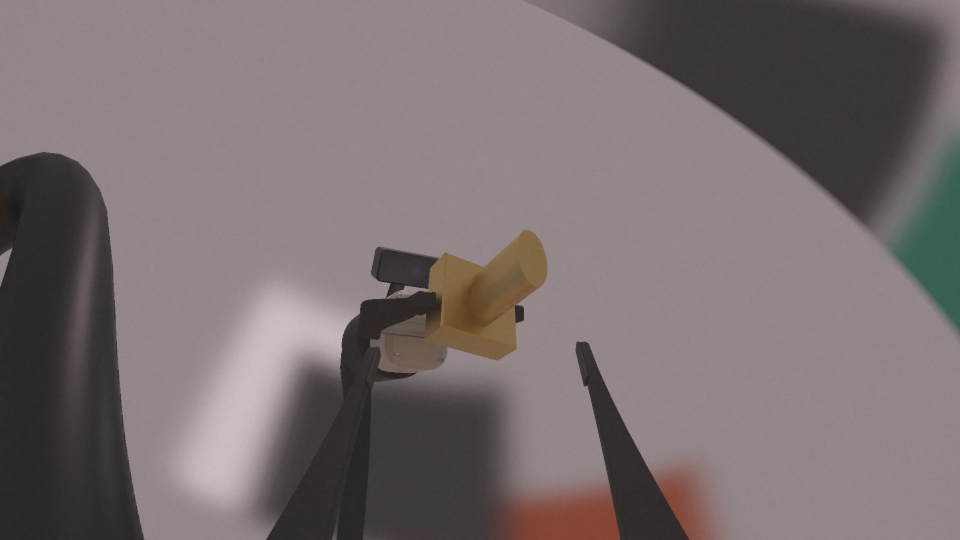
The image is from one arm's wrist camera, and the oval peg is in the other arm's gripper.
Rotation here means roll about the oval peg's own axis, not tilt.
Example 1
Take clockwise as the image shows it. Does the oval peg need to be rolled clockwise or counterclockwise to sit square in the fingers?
counterclockwise
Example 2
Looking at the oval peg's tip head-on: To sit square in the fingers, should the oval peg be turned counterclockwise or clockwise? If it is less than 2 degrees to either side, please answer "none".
counterclockwise
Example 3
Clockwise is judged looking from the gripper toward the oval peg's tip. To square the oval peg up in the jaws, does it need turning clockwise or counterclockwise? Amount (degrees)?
clockwise, 9 degrees
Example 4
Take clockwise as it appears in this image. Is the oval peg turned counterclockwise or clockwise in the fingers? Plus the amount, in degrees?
clockwise, 9 degrees
